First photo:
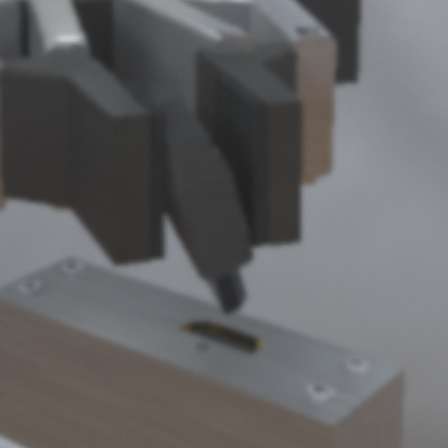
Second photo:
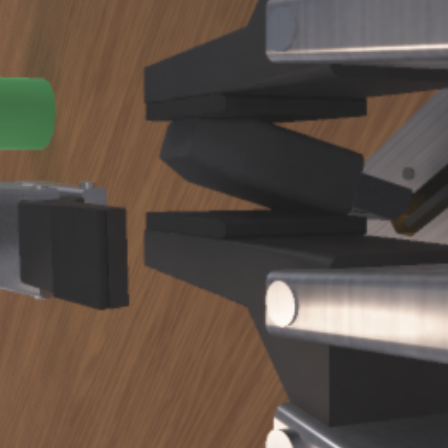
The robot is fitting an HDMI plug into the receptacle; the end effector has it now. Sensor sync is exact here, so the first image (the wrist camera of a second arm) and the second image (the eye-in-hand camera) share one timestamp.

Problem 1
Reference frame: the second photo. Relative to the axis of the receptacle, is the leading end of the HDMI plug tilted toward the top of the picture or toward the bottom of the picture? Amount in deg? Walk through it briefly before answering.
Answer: Leading end at (379, 205)
30 mm back along its center line: (186, 141)
If it were straight, that would be at (195, 208)
The difference has a component of 69.1 px toward the top of the picture
At about 7.45 px/mm, that's 69.1 / 7.45 = 9.3 mm
Its tail end leans asin(9.3 / 30) = 18° that way, so its leading end points toward the bottom of the picture
Answer: Down, 18°
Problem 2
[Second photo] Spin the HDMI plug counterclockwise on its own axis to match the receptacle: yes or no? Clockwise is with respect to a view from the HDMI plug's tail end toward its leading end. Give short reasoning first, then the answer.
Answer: Across its leading end, its midline runs from (375, 220) to (383, 190)
Matched to the receptacle, that would run from (381, 217) to (377, 192)
So it's rolled about 35° clockwise
Answer: Yes
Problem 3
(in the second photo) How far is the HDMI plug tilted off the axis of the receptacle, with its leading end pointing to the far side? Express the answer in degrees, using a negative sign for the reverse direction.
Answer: -10
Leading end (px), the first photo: (224, 285)
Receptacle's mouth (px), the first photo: (223, 335)
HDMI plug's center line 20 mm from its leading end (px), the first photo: (193, 182)
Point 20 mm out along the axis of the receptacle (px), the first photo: (224, 215)
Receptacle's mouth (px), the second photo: (425, 204)
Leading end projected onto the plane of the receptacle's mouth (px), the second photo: (425, 204)
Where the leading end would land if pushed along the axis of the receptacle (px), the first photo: (223, 335)
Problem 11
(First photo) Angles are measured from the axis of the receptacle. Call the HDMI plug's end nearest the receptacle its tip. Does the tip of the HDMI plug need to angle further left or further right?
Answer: Further left
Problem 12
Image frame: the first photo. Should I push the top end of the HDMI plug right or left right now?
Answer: Right
